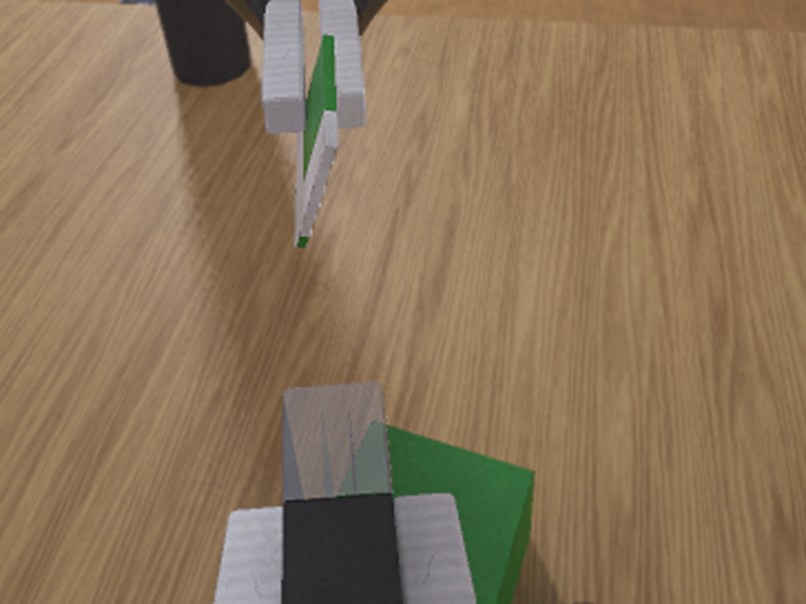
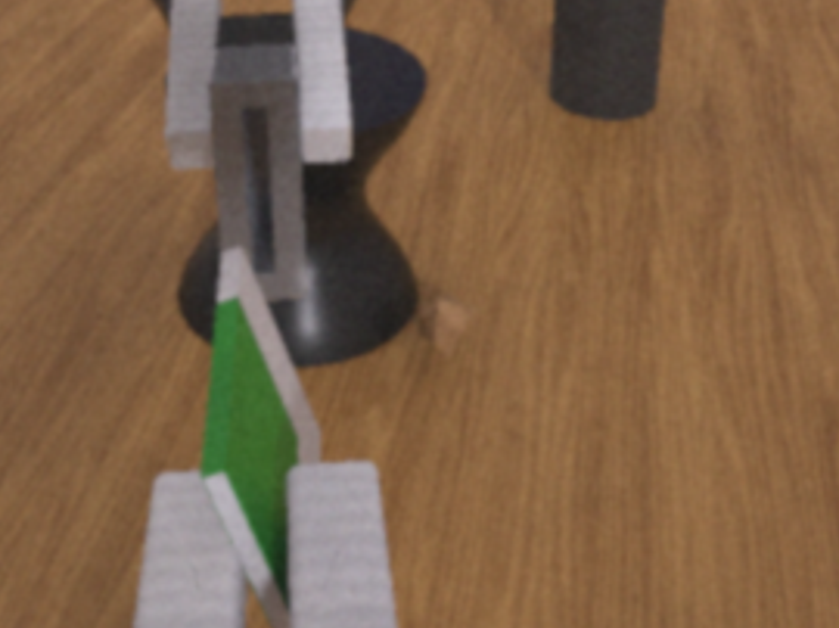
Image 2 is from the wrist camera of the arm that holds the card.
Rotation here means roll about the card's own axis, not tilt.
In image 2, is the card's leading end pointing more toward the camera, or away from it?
Away

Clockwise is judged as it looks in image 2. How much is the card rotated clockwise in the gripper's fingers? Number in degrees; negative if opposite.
-17

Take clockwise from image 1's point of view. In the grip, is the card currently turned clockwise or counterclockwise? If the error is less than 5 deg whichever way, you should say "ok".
Clockwise
